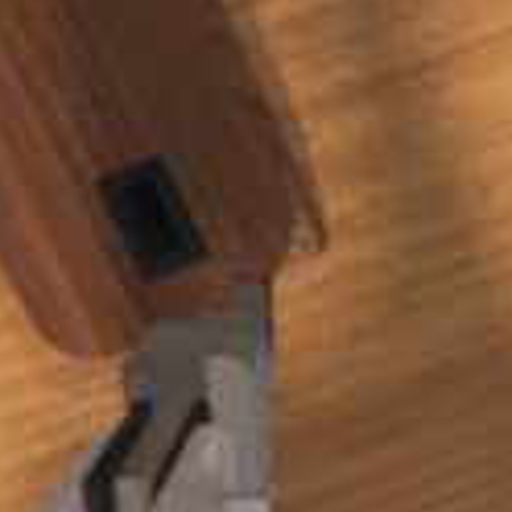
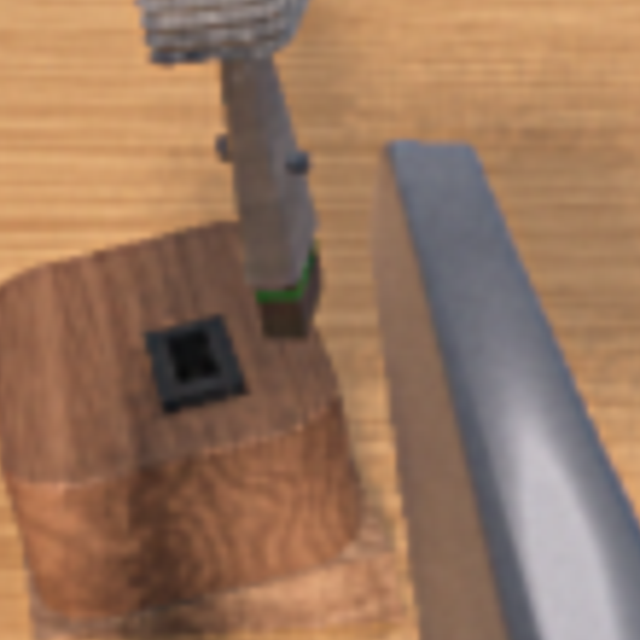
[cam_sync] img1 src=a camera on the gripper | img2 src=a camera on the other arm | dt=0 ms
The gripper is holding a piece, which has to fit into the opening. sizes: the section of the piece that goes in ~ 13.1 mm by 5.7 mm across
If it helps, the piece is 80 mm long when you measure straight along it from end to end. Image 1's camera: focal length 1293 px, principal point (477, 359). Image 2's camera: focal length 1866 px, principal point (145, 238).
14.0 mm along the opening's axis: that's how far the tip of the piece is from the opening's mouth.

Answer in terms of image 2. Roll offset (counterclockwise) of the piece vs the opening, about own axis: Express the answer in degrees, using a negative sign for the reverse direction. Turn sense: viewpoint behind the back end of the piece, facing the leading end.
-22
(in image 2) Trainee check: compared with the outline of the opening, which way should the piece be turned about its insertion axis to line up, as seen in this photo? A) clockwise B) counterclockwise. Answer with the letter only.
B
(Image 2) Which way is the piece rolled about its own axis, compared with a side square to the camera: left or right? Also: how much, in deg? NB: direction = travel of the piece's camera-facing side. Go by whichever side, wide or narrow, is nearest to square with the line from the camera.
Left, 16°
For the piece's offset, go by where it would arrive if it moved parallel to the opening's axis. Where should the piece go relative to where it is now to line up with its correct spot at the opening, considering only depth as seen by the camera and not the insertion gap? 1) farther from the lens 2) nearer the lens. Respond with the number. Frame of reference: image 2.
1
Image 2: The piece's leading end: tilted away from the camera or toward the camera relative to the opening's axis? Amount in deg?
0°
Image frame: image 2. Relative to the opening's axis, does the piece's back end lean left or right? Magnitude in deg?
0°
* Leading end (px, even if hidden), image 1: (256, 313)
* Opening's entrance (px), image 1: (151, 220)
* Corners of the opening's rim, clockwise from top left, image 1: (117, 191), (149, 177), (184, 248), (152, 261)
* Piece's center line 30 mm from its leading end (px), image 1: (225, 378)
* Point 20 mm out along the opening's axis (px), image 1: (122, 251)
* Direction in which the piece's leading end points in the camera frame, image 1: [0.00, -0.35, 0.94]
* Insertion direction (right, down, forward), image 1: [0.00, -0.35, 0.94]
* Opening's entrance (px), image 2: (192, 355)
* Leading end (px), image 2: (295, 314)
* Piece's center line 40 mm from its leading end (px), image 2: (239, 35)
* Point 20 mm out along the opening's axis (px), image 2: (164, 235)
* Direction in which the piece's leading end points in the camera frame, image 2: [0.21, 0.86, 0.46]
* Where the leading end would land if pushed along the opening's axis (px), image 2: (313, 401)
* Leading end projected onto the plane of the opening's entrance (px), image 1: (269, 288)
